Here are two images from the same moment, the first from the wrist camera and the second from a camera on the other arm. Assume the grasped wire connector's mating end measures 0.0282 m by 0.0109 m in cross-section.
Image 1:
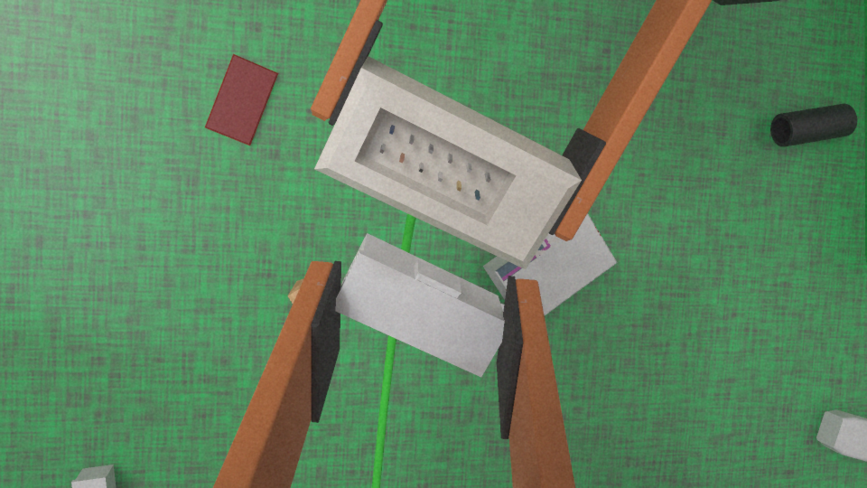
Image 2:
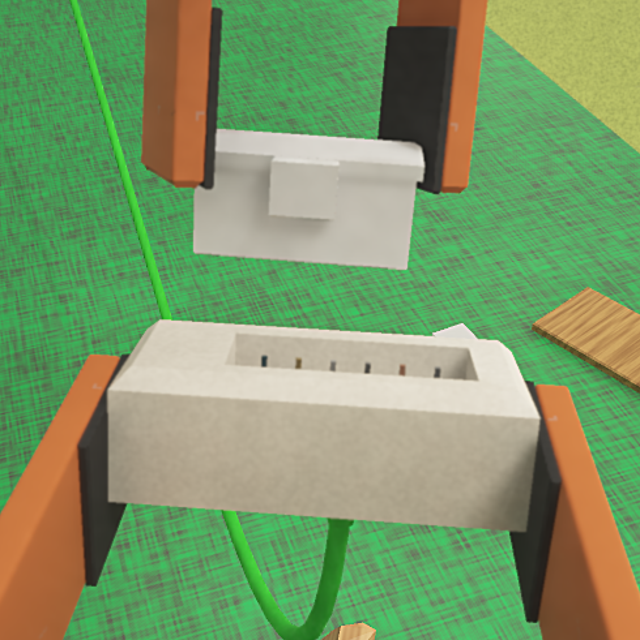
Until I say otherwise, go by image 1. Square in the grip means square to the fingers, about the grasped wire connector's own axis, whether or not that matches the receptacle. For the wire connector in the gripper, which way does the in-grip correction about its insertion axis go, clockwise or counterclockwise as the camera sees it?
counterclockwise
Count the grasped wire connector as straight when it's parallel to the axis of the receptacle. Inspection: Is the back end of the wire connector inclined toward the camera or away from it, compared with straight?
The back end is inclined 7° toward the camera.
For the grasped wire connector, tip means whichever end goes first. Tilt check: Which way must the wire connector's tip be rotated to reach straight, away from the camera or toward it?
The tip must be rotated 7° toward the camera.
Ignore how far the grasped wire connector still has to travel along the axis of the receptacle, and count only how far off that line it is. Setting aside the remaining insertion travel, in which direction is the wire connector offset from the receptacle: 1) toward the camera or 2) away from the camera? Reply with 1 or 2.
2
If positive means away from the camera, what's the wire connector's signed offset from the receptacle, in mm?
+22 mm
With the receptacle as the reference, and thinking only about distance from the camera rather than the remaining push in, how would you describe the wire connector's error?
Further from the camera than the target
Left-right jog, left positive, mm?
-2 mm
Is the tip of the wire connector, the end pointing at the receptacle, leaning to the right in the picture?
No
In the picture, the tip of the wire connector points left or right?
left
